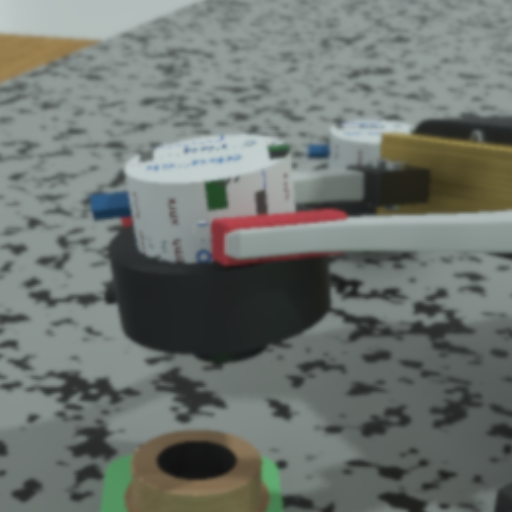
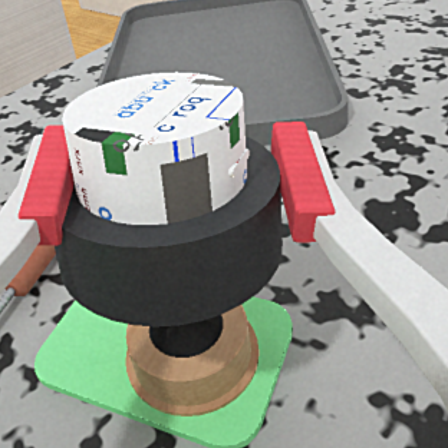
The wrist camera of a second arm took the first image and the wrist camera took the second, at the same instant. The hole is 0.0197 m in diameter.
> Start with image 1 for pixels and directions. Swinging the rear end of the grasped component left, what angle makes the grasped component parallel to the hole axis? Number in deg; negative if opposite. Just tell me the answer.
-7

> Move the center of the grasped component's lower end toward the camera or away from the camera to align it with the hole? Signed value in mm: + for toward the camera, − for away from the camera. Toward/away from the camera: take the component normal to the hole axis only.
5.3

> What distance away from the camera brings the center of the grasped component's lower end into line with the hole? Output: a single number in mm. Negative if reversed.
-5.3
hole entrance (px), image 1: [196, 459]
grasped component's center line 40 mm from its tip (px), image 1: [208, 170]
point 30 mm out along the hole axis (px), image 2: [167, 239]
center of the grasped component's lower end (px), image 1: [230, 346]
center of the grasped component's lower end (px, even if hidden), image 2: [174, 278]
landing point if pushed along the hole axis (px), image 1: [229, 449]

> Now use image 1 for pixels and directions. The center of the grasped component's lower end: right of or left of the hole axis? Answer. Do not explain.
right
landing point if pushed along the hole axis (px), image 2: [191, 356]
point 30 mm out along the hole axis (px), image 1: [195, 343]
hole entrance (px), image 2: [185, 325]

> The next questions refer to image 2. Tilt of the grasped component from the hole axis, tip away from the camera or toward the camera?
toward

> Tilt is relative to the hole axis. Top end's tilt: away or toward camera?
away
